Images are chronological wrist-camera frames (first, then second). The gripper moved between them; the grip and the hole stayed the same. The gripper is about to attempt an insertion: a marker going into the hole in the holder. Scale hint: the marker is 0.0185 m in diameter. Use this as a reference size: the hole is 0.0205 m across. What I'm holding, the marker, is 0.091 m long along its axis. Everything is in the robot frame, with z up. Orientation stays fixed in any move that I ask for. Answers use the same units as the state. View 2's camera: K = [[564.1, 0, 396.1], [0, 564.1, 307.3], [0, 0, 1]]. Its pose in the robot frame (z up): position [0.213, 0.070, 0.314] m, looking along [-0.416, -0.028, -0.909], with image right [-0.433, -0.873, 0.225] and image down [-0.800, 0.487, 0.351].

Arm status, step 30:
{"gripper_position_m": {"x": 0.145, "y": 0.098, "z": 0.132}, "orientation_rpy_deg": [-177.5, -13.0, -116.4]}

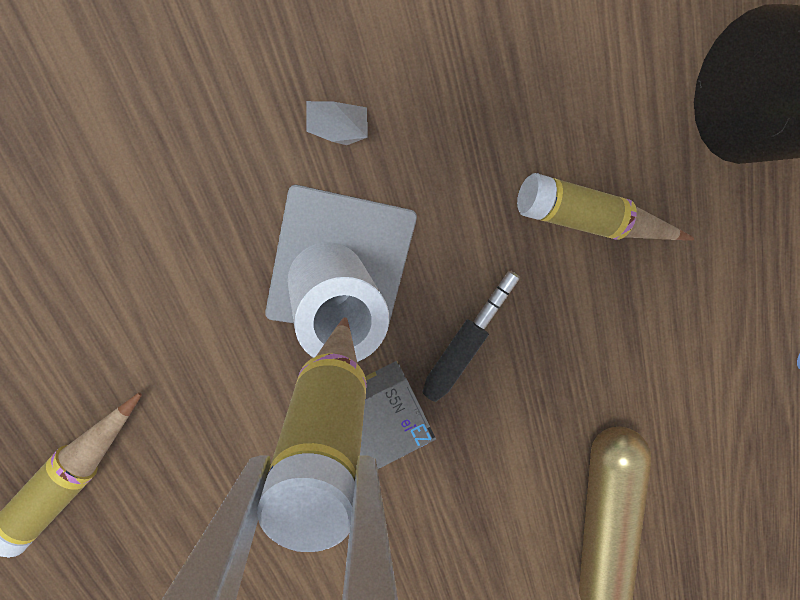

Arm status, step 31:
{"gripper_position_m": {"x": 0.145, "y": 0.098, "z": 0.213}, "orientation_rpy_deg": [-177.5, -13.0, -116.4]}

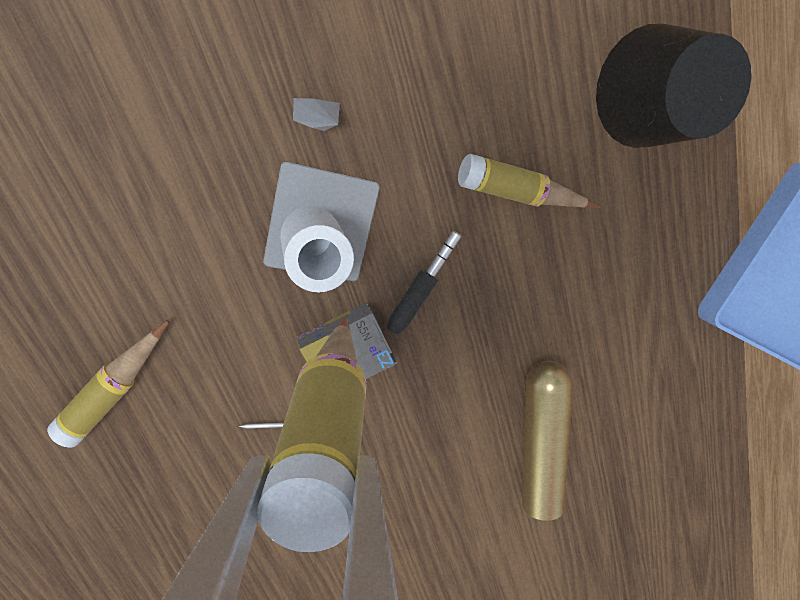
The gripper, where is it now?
{"x": 0.145, "y": 0.098, "z": 0.213}

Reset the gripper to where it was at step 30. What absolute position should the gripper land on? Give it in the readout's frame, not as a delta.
{"x": 0.145, "y": 0.098, "z": 0.132}
